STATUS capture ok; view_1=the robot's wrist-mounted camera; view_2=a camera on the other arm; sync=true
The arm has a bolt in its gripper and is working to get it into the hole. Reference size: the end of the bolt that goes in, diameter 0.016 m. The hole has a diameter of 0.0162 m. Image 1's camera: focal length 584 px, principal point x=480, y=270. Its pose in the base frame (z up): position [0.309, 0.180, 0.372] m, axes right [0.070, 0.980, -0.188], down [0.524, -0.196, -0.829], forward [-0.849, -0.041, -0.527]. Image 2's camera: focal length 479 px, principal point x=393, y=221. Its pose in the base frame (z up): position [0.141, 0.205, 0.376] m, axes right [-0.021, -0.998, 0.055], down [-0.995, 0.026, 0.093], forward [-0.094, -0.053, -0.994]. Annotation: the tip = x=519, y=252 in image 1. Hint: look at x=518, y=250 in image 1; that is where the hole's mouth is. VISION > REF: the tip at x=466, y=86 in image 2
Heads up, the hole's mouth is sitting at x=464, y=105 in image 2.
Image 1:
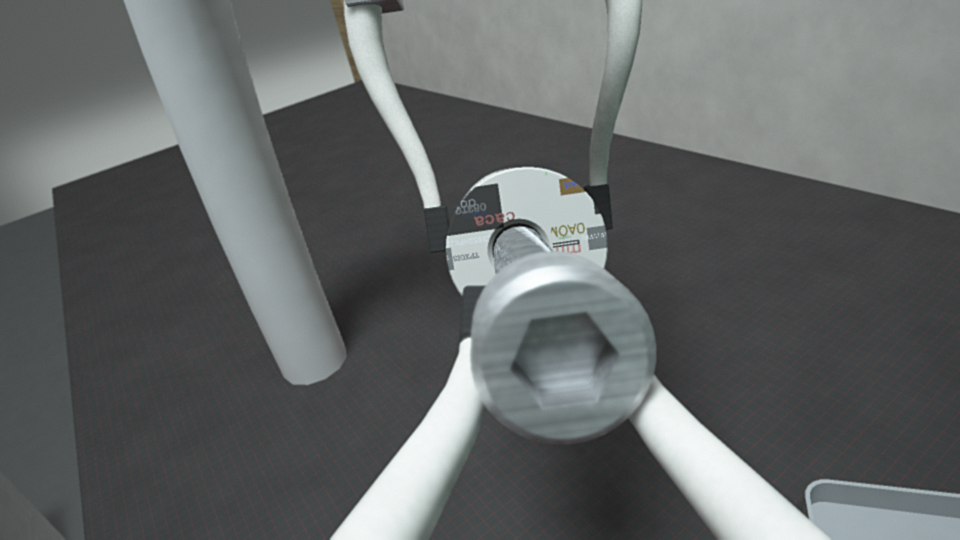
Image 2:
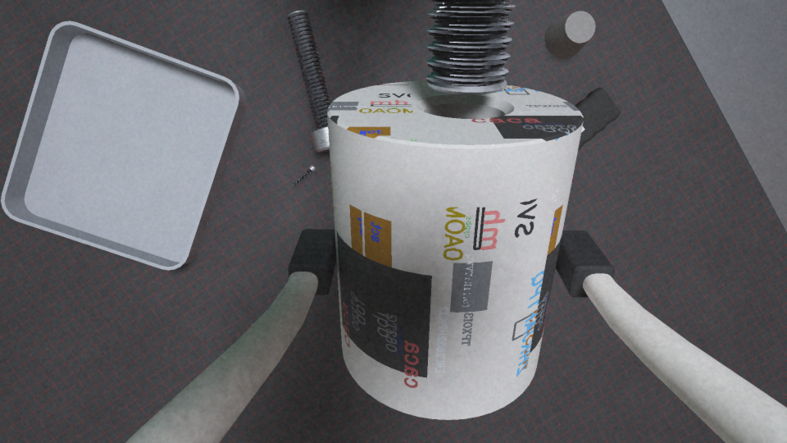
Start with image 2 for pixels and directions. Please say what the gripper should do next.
It's lined up and straight, so slide it straight in.
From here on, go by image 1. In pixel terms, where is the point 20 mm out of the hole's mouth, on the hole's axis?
x=523, y=260
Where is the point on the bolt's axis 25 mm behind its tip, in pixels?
x=525, y=266
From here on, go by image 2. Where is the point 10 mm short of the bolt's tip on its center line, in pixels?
x=470, y=31
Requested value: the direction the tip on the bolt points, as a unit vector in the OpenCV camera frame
[0.00, 0.89, 0.46]
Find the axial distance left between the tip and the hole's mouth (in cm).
0.38
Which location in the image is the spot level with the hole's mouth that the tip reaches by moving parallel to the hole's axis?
x=464, y=105
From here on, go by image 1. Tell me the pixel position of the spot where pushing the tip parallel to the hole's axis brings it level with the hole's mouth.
x=518, y=250
